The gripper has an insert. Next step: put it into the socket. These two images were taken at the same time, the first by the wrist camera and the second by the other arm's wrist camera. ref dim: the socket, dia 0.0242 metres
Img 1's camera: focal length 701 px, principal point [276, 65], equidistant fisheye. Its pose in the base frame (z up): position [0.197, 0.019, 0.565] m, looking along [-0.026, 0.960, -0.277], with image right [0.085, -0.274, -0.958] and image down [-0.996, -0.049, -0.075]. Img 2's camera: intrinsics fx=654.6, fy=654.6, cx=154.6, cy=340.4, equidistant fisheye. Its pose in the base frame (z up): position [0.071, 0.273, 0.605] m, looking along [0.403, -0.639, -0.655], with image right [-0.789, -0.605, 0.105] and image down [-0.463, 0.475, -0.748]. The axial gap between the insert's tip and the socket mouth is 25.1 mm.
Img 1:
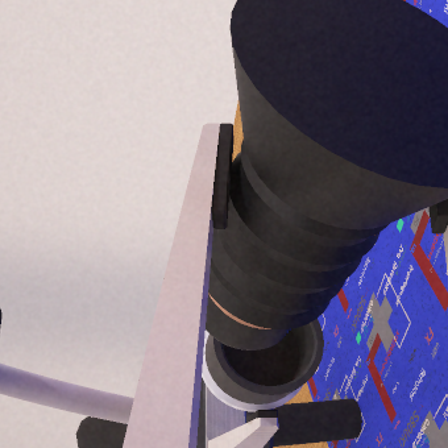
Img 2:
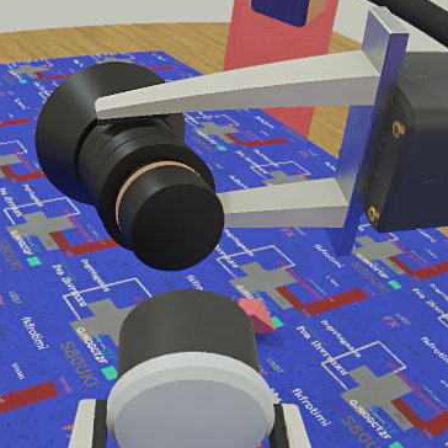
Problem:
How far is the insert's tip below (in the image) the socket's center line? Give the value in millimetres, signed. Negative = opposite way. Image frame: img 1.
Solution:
-1.5
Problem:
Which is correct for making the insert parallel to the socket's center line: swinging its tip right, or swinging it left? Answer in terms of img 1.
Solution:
Right
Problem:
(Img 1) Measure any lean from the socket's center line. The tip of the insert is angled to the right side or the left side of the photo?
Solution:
It is angled to the left side.
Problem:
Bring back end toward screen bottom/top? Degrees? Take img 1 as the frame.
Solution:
Toward screen bottom, 16°
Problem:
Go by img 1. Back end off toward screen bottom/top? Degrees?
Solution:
Toward screen top, 16°
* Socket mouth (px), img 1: [269, 340]
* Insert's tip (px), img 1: [241, 306]
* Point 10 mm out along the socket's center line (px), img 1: [277, 331]
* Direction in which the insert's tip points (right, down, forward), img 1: [-0.34, 0.75, 0.57]
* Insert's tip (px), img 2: [178, 228]
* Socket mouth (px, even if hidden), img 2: [187, 340]
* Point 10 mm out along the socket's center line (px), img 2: [185, 309]
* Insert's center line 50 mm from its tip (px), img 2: [127, 157]
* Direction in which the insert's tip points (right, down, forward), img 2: [0.27, 0.57, -0.78]
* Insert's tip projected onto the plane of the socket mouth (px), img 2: [181, 300]
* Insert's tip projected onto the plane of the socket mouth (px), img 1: [225, 332]
